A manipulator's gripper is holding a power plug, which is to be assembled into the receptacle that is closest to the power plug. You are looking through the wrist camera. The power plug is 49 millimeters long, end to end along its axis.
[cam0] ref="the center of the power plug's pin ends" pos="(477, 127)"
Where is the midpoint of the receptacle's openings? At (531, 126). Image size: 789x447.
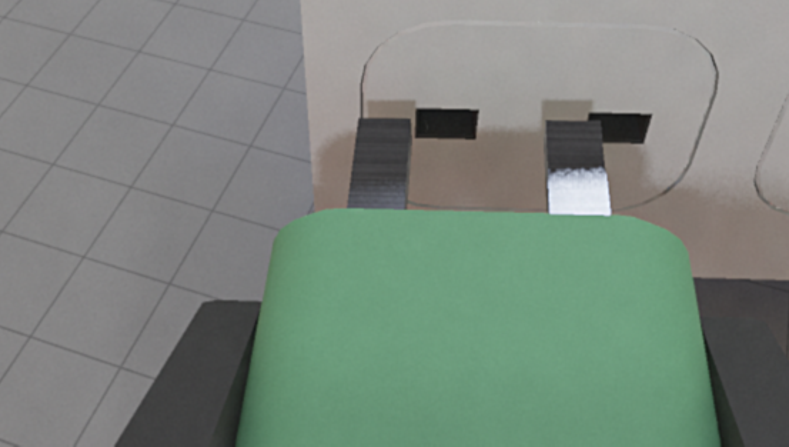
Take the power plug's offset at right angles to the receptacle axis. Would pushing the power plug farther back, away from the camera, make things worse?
No

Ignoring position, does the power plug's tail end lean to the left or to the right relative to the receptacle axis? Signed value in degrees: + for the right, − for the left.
-2.8

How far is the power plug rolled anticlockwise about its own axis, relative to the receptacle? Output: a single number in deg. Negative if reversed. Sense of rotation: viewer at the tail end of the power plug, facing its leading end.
+4.0

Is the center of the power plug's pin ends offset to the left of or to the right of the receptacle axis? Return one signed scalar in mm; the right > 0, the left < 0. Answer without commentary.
-7

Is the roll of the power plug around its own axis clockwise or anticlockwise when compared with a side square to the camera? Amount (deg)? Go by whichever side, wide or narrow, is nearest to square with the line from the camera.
0.0°

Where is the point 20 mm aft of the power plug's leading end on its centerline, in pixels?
(475, 268)

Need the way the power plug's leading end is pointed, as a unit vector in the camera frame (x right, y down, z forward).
[0.08, -0.72, 0.69]

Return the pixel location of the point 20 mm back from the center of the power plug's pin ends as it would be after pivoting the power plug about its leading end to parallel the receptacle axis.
(485, 267)

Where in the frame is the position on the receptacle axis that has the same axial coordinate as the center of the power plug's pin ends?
(535, 168)

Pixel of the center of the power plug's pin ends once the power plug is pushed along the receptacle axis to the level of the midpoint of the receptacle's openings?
(475, 85)
